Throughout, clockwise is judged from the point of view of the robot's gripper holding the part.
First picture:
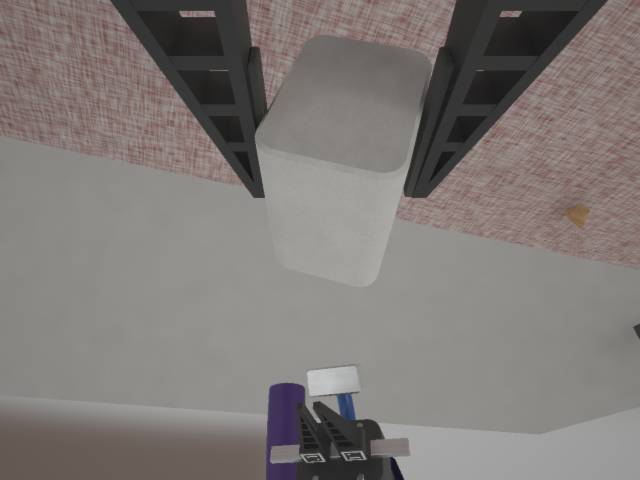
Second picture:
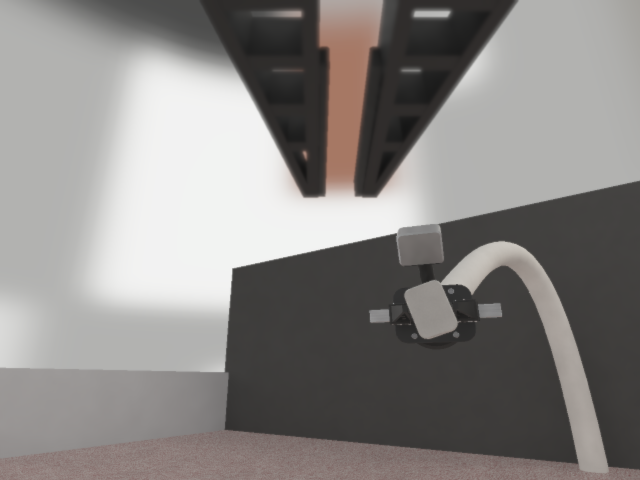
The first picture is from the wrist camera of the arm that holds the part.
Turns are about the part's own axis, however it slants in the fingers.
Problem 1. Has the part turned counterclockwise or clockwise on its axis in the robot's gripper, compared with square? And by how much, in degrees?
17° clockwise
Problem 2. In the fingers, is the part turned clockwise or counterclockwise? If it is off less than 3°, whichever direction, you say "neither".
clockwise
